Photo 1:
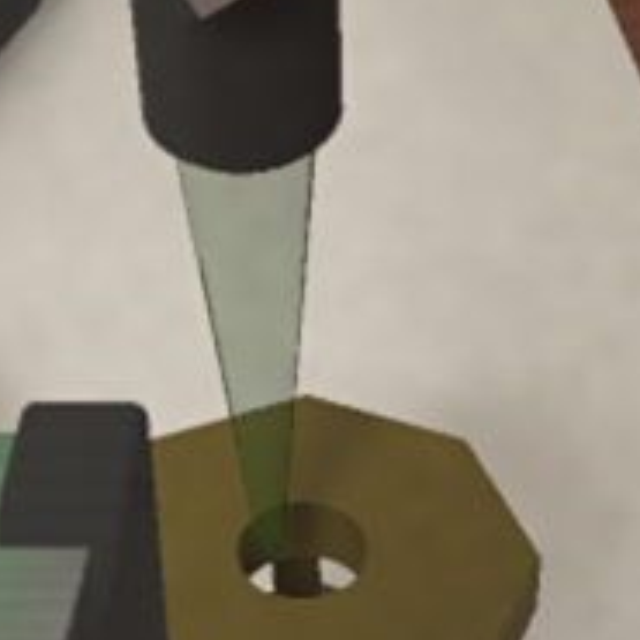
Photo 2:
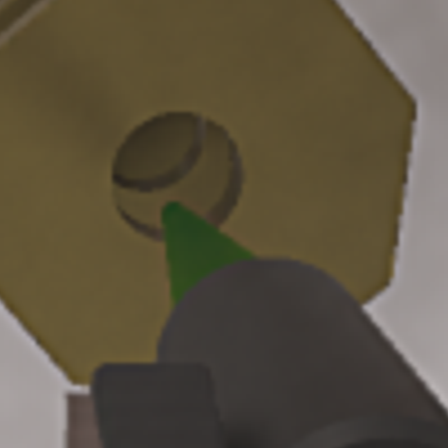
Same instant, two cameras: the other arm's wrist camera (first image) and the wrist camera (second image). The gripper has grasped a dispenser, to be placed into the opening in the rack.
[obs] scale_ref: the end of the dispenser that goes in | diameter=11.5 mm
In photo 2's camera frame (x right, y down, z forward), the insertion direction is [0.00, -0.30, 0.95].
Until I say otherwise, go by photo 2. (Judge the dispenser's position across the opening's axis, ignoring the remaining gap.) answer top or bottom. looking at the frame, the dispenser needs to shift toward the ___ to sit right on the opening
top
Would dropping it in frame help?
No
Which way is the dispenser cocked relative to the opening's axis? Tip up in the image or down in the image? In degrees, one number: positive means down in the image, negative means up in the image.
-1
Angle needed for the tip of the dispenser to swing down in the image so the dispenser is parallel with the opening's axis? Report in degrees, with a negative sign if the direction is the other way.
1
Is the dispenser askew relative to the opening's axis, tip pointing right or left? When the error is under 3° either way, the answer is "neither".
neither
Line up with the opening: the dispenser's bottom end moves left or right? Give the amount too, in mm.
Right, 0.4 mm
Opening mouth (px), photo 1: [302, 549]
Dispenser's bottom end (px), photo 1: [270, 548]
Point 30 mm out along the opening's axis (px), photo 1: [296, 306]
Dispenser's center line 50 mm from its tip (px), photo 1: [243, 116]
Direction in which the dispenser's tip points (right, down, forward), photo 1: [-0.01, 0.66, 0.75]
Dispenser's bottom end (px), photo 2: [173, 213]
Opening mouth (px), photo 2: [177, 178]
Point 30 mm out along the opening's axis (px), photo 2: [220, 242]
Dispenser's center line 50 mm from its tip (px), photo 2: [262, 360]
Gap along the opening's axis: 1.2 mm
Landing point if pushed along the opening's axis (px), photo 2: [172, 211]
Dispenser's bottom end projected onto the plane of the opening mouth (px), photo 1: [271, 557]
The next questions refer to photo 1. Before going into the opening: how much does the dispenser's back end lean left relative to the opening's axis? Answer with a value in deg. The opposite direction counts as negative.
1
